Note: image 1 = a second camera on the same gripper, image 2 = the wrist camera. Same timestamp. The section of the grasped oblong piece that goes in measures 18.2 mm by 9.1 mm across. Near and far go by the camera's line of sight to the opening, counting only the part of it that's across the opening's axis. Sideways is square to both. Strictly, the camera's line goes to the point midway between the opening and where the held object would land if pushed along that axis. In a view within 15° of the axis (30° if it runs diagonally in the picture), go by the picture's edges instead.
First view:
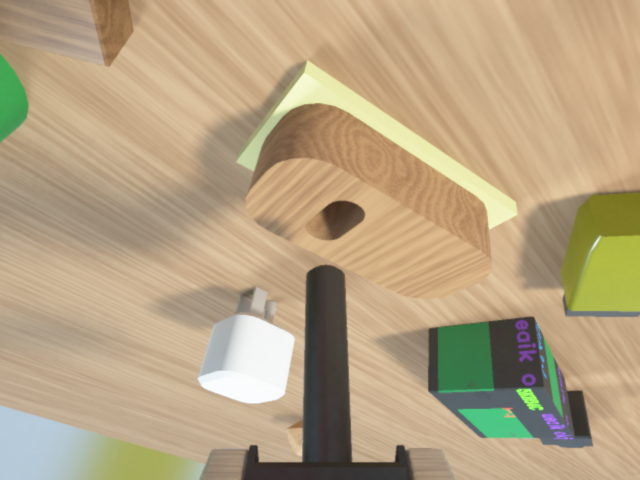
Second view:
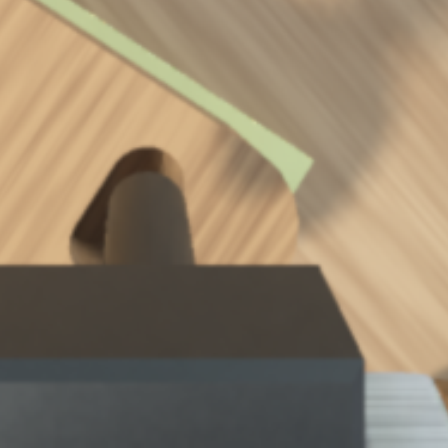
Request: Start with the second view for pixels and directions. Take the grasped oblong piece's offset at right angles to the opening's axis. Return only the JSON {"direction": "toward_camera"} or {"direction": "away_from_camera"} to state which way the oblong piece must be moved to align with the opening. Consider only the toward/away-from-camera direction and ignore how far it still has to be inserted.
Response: {"direction": "away_from_camera"}

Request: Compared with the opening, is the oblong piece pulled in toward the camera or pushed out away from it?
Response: Pulled in

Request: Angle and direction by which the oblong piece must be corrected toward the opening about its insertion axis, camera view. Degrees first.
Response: 34° clockwise

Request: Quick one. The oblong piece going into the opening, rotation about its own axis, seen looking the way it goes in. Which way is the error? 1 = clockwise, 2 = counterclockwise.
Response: 2

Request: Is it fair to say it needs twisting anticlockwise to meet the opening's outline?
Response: No

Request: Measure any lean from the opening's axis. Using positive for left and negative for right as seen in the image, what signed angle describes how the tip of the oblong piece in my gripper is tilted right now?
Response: -8°
